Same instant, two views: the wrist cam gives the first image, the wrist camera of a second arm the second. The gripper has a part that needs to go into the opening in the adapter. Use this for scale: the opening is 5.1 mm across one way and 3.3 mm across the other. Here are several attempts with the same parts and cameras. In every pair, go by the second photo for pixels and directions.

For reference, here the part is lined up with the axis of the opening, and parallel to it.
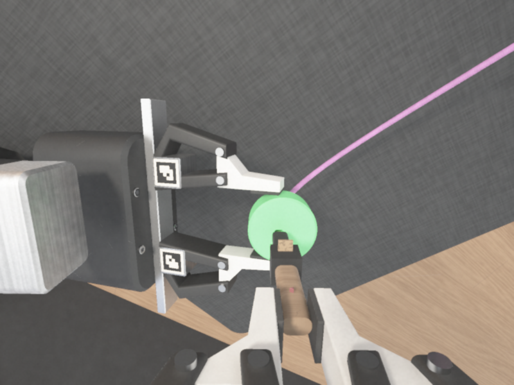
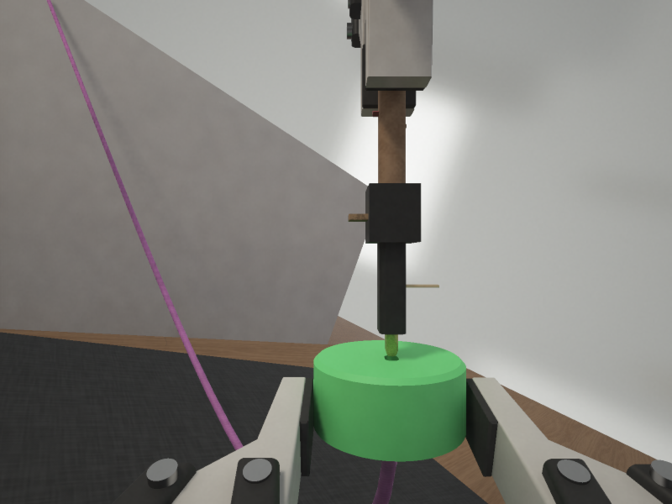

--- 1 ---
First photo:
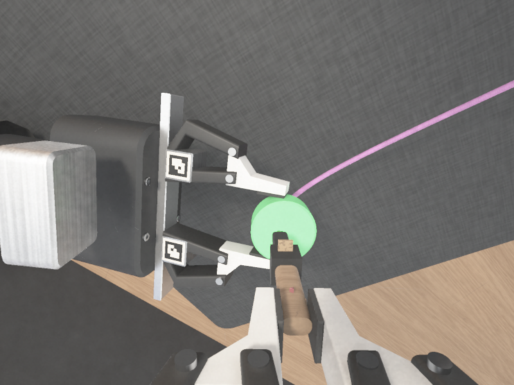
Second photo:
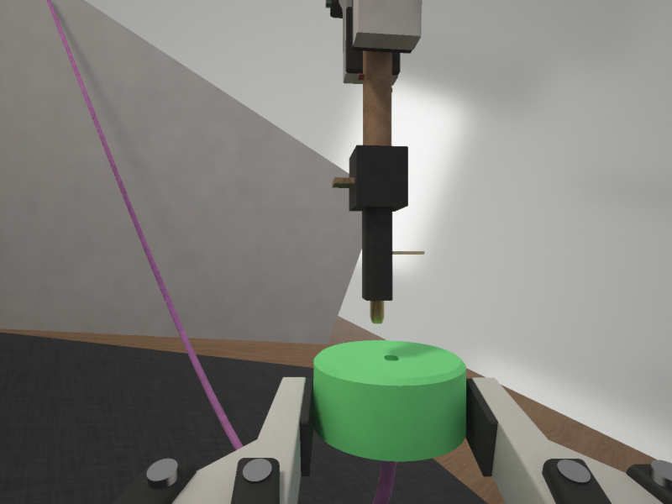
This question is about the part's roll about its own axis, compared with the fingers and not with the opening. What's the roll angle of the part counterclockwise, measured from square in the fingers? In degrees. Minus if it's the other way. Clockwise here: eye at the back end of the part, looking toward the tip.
0

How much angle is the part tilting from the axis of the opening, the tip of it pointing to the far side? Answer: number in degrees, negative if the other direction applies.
0

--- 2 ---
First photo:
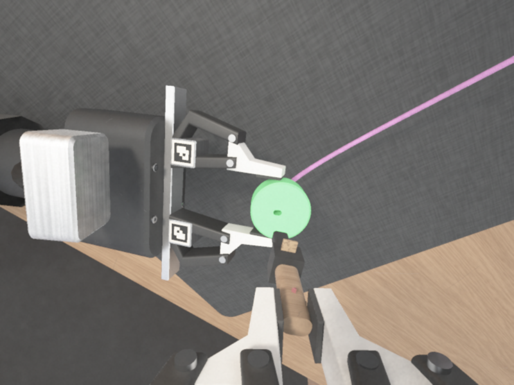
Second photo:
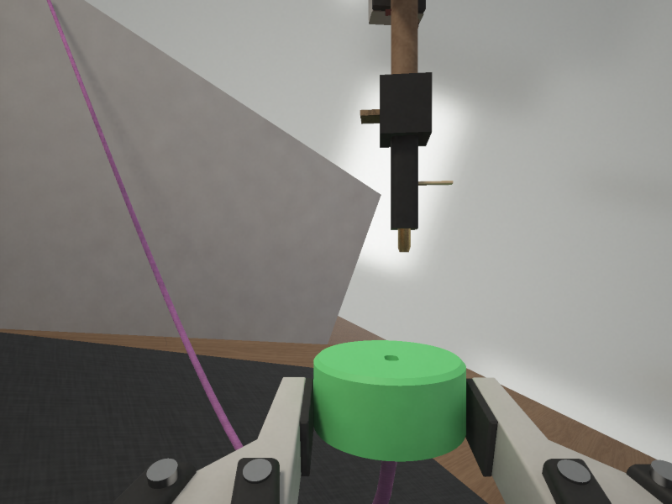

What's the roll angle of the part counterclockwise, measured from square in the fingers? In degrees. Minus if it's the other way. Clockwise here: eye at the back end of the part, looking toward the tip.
-11

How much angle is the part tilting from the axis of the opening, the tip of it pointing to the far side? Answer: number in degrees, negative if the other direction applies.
0

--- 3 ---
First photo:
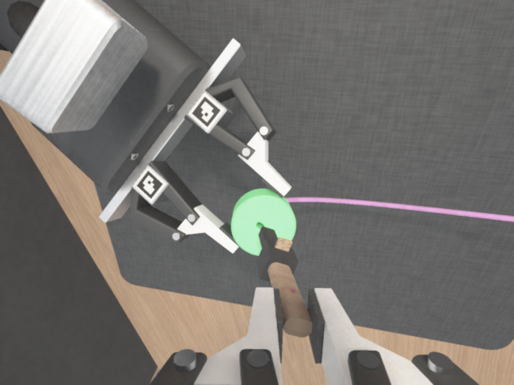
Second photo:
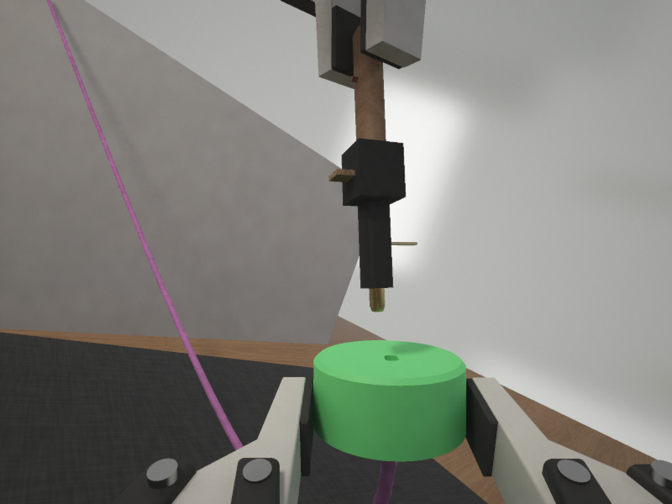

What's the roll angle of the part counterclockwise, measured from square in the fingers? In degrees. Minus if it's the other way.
-21

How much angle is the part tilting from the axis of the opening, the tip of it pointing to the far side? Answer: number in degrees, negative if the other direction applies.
-5
